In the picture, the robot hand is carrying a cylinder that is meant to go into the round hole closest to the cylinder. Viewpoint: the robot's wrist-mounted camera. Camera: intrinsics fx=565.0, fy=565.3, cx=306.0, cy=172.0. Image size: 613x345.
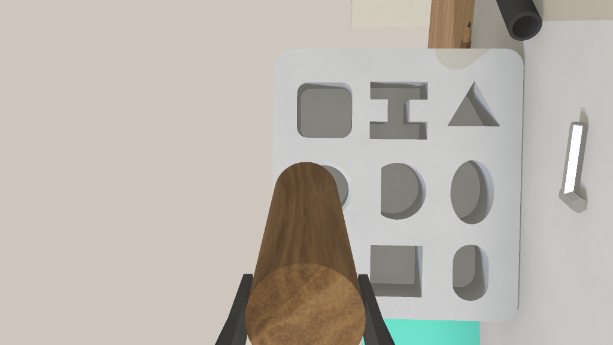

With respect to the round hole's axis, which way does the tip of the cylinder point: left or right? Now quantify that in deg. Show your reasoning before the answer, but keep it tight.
Tip at (305, 193)
50 mm back along its center line: (305, 229)
If it were straight, that would be at (297, 204)
The difference has a component of 8.4 px right
At about 2.96 px/mm, that's 8.4 / 2.96 = 2.8 mm
Its tail end leans asin(2.8 / 50) = 3° that way, so its tip points left
Final answer: Left, 3 degrees

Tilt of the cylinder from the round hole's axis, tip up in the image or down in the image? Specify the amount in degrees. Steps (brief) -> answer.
Tip at (305, 193)
50 mm back along its center line: (305, 229)
If it were straight, that would be at (297, 204)
The difference has a component of 25.2 px down in the image
At about 2.95 px/mm, that's 25.2 / 2.95 = 8.5 mm
Its tail end leans asin(8.5 / 50) = 10° that way, so its tip points up in the image
Final answer: Up, 10 degrees

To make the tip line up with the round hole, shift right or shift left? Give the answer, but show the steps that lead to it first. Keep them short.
Tip at (305, 193), round hole at (323, 190)
Gap along the axis ≈ 69.5 mm
Pushed straight in, it lands at (313, 183)
Its miss has a component of 10.2 px left
Scale that way ≈ 1.83 px/mm
Offset = 10.2 / 1.83 = 5.6 mm
Final answer: Right

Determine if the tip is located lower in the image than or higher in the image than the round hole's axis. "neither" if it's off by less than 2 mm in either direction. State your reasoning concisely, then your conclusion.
Tip at (305, 193), round hole at (323, 190)
Gap along the axis ≈ 69.5 mm
Pushed straight in, it lands at (313, 183)
Its miss has a component of 6.6 px up in the image
Scale that way ≈ 1.82 px/mm
Offset = 6.6 / 1.82 = 3.6 mm
Final answer: Higher

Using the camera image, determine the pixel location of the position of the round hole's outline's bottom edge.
(323, 215)

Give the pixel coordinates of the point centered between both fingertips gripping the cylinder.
(305, 285)

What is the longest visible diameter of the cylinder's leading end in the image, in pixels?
63 px

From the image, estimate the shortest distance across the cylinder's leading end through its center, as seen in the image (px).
61 px

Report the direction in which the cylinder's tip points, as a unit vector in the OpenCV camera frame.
[0.00, -0.21, 0.98]

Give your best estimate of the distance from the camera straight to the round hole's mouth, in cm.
31.0 cm
